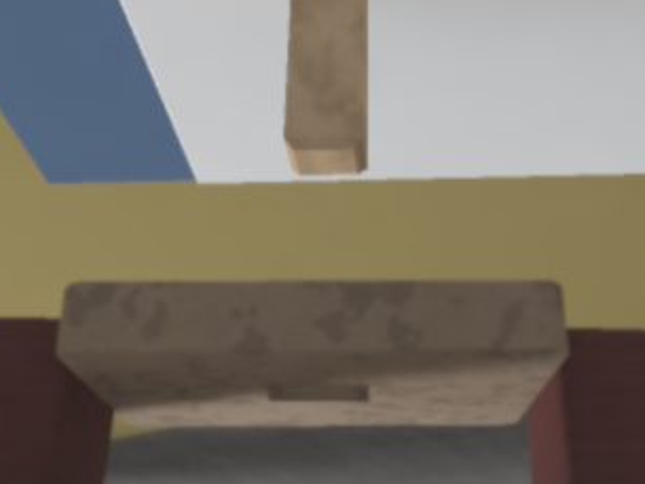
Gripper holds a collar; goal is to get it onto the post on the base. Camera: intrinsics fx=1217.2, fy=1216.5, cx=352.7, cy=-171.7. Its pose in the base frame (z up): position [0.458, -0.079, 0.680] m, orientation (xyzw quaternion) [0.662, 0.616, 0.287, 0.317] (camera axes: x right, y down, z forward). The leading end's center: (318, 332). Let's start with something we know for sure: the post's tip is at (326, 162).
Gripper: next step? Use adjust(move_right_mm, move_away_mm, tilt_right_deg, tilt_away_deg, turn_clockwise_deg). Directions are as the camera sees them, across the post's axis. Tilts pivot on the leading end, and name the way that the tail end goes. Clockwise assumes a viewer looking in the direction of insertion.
adjust(0.3, 4.7, -1, -6, -4)
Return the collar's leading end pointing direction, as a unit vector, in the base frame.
[-0.10, -0.01, -0.99]
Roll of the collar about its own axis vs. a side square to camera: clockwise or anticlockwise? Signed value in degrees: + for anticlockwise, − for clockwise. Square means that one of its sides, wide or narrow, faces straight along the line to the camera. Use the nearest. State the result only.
1.5
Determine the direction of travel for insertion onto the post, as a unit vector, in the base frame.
[0.00, 0.00, -1.00]
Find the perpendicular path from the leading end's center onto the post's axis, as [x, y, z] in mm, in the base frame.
[4.7, -0.2, 0.0]
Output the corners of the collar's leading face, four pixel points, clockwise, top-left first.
(59, 280), (565, 278), (511, 370), (135, 372)
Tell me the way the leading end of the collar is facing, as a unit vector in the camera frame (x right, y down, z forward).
[0.00, -0.83, 0.55]
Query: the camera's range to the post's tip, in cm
11.9 cm
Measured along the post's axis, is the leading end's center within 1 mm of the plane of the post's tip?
no
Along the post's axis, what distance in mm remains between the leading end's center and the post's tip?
17 mm
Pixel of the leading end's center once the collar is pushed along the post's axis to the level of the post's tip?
(324, 140)
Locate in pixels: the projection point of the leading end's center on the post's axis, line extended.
(321, 349)
